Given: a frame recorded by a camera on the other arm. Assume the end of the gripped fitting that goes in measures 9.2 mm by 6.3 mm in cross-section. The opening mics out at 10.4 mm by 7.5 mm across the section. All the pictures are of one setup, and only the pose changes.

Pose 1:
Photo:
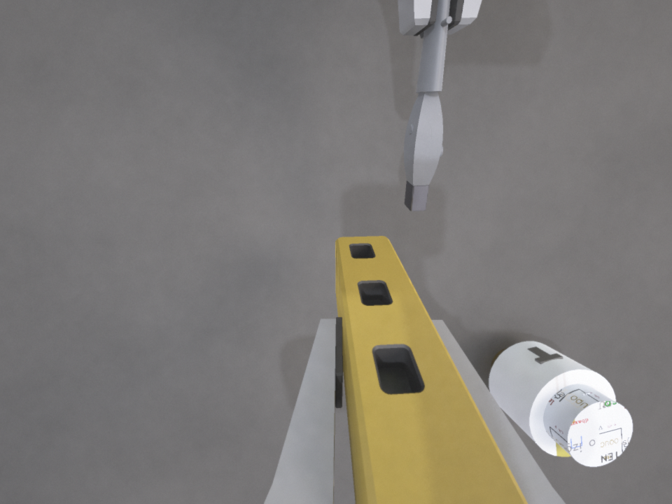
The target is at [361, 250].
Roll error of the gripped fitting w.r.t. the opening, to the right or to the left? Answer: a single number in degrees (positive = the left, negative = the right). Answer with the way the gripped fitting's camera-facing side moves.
0
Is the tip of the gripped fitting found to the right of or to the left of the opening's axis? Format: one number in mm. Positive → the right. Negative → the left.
18.2
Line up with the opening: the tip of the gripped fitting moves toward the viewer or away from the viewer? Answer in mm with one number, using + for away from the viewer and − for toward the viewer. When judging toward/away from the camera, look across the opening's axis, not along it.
-23.9
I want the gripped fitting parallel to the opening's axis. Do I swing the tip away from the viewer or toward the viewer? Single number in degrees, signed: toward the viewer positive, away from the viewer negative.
0

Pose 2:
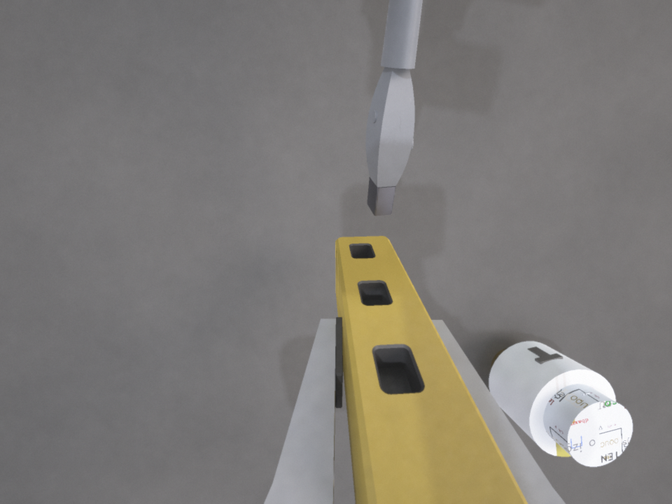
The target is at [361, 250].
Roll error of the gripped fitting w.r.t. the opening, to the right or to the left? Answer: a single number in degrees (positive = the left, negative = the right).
-8
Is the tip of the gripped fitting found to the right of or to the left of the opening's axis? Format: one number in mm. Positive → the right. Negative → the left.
5.0
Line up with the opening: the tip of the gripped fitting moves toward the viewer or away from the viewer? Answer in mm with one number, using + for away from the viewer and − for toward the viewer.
-3.8
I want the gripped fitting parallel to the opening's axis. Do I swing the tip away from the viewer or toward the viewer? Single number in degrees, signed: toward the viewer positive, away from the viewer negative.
9

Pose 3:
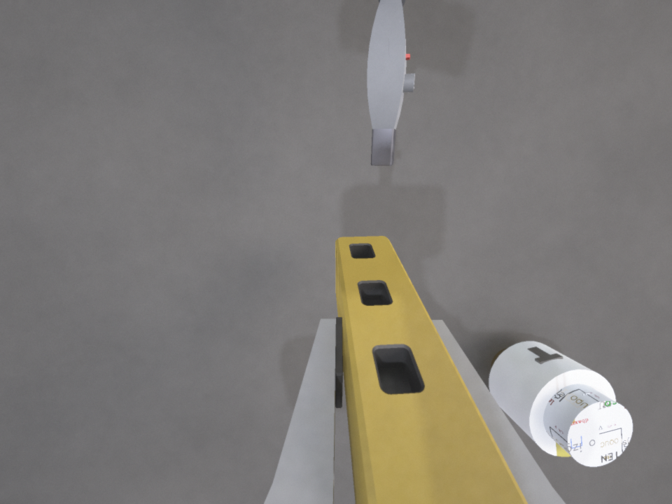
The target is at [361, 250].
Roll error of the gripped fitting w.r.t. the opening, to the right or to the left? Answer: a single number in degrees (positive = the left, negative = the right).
18
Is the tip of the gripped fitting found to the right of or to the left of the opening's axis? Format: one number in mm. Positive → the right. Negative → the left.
5.1
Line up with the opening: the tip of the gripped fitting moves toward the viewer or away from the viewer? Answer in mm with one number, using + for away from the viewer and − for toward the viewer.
-1.6
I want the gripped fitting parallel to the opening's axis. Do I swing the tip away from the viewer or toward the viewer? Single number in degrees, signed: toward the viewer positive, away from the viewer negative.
-7

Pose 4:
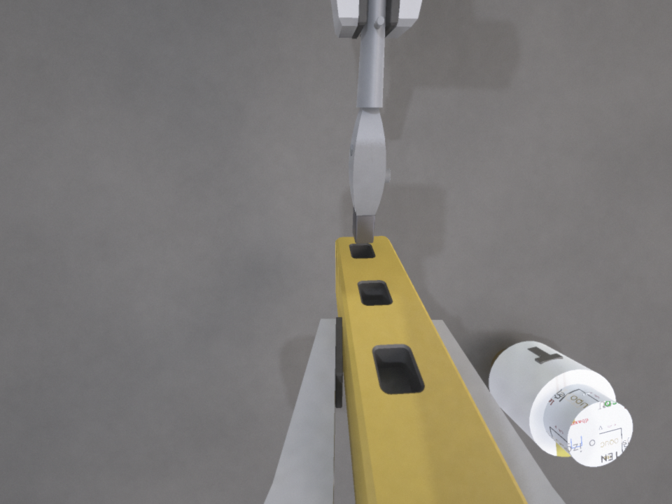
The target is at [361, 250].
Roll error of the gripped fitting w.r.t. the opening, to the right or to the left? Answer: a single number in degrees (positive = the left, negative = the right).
0
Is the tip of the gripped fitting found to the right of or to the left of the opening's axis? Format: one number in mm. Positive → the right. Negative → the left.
0.0
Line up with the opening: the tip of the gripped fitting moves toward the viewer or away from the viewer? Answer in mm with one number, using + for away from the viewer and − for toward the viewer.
0.0
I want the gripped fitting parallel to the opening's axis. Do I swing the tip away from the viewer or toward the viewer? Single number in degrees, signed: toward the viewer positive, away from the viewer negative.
0

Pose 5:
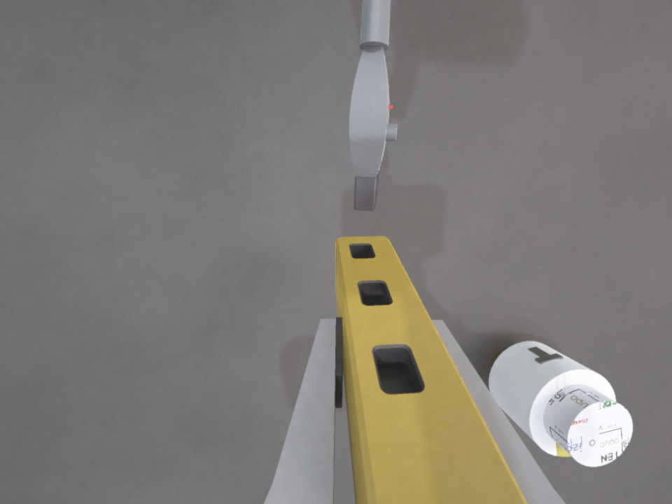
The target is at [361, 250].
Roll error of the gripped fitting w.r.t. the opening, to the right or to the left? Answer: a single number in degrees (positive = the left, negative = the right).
16
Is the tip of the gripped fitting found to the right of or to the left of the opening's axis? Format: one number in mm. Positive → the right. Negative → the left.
0.6
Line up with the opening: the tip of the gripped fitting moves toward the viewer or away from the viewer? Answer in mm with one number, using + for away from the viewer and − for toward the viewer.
3.4
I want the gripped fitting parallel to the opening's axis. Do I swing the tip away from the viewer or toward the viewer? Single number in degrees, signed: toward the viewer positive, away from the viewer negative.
0

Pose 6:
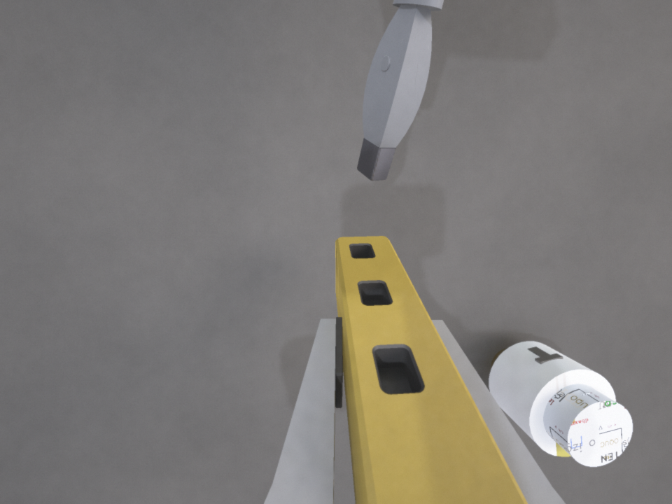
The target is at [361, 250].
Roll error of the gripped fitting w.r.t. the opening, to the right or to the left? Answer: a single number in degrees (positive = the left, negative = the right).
-26
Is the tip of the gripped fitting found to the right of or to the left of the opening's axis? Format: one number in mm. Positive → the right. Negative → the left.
1.8
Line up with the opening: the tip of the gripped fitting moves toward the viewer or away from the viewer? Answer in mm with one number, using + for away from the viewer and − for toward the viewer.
-2.8
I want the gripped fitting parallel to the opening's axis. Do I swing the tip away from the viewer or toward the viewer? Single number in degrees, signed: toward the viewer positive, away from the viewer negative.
9

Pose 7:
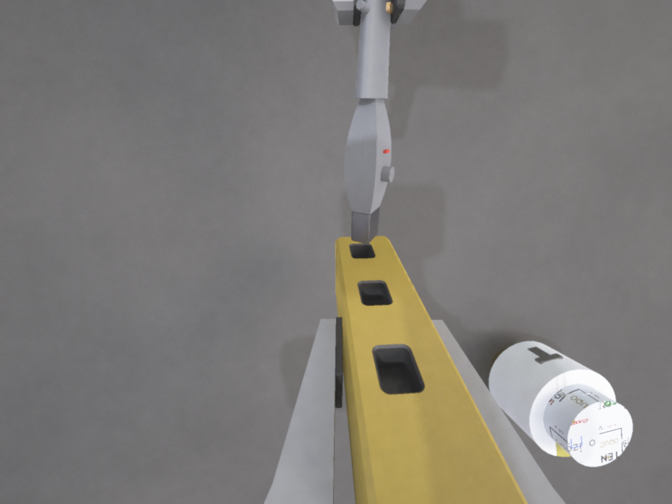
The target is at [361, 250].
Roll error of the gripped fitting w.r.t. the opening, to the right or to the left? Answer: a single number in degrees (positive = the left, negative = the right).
32
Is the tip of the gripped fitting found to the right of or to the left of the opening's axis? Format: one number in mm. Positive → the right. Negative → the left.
0.7
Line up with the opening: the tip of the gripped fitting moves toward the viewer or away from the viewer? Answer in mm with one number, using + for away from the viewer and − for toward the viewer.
3.7
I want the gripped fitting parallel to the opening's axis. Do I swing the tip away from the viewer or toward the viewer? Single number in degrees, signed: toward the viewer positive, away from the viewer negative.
0
